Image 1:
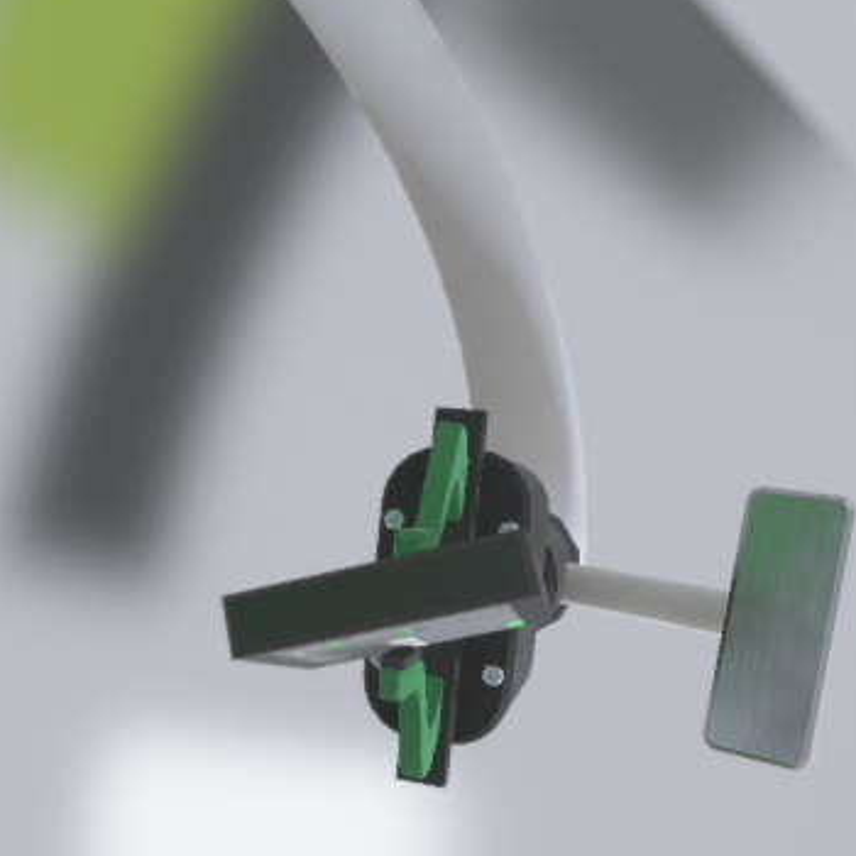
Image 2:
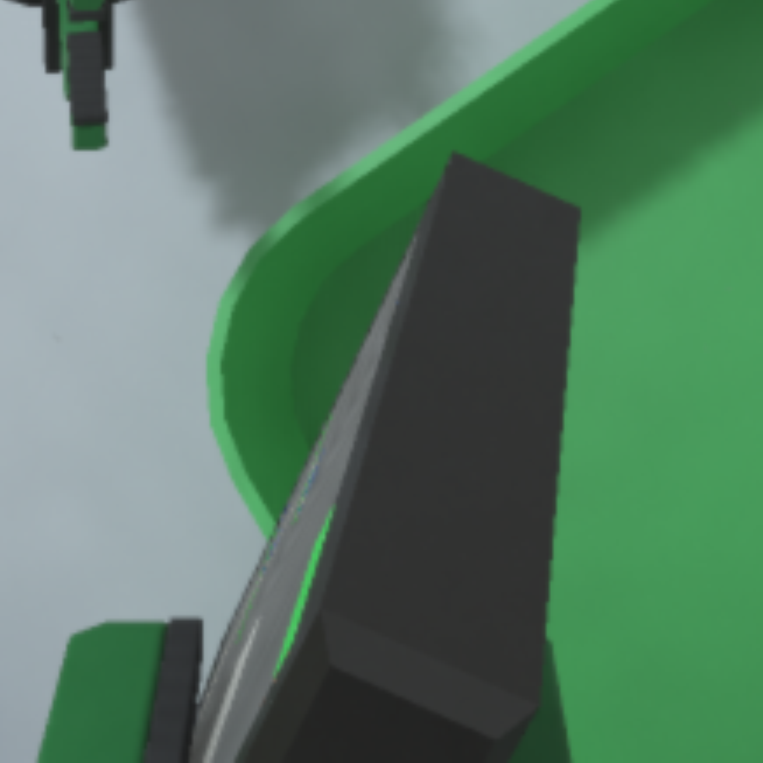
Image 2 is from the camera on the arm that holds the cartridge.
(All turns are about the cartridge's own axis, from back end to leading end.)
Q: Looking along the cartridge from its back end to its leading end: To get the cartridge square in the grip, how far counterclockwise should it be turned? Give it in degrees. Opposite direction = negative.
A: 20

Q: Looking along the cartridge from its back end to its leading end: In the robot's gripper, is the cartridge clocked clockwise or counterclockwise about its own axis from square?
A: clockwise

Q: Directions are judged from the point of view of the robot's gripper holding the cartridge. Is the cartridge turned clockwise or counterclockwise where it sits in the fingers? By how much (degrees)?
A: clockwise, 20 degrees
